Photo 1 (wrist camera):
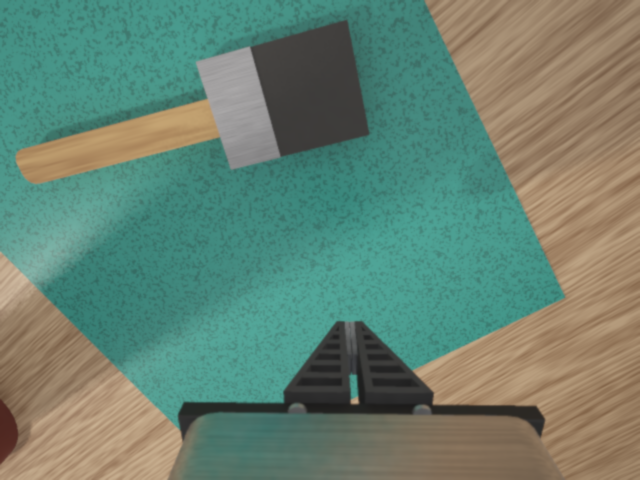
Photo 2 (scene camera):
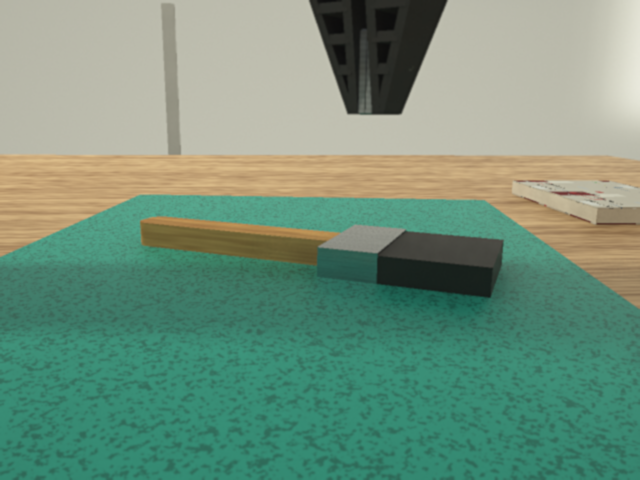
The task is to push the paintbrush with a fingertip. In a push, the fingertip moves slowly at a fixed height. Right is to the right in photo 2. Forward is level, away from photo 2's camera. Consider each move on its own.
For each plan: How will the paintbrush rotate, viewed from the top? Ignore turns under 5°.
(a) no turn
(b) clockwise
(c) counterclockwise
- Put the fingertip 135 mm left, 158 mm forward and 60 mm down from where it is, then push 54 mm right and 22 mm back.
a
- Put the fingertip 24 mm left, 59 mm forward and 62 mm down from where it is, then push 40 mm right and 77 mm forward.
c
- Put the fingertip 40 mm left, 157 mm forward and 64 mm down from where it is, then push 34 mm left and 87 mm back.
c
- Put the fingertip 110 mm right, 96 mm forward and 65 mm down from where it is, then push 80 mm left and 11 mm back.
b
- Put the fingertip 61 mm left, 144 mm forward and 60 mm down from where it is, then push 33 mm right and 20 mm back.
a
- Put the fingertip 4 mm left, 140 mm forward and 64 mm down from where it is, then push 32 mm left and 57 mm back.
c
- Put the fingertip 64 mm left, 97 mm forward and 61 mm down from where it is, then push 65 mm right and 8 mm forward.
b
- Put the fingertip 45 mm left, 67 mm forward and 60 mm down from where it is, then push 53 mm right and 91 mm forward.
b
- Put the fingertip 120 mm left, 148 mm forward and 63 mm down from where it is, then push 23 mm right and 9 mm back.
a
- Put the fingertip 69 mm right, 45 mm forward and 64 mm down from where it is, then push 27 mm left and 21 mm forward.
a
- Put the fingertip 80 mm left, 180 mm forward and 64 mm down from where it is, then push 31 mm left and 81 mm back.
c
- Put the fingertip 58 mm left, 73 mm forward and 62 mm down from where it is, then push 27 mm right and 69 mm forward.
b
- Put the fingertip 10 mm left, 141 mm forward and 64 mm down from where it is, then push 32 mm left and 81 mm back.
c
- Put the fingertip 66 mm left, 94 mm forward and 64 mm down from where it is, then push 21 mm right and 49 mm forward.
b
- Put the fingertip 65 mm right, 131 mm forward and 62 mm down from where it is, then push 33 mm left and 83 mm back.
b
